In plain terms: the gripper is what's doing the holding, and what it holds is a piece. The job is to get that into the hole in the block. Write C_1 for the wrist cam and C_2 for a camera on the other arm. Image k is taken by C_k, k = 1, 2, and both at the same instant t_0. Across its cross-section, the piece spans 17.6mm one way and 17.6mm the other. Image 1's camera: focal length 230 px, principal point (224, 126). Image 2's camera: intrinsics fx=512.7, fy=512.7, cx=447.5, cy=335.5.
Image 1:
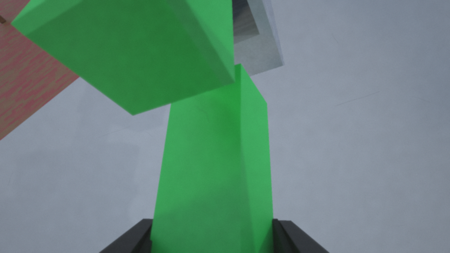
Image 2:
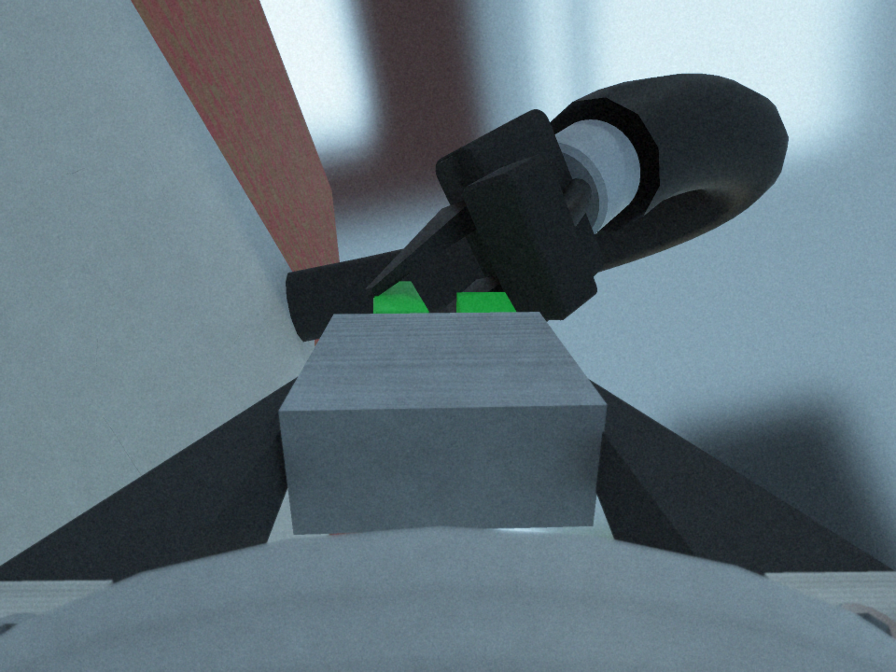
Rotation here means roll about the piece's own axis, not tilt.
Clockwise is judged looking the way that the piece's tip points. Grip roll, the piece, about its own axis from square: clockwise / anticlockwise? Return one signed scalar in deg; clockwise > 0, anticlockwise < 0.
-29
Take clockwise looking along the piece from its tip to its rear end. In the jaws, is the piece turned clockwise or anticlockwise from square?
Clockwise
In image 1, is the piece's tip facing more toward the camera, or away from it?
Away
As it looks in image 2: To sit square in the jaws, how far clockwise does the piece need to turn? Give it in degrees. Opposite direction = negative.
-29
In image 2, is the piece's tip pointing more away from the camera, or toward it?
Toward
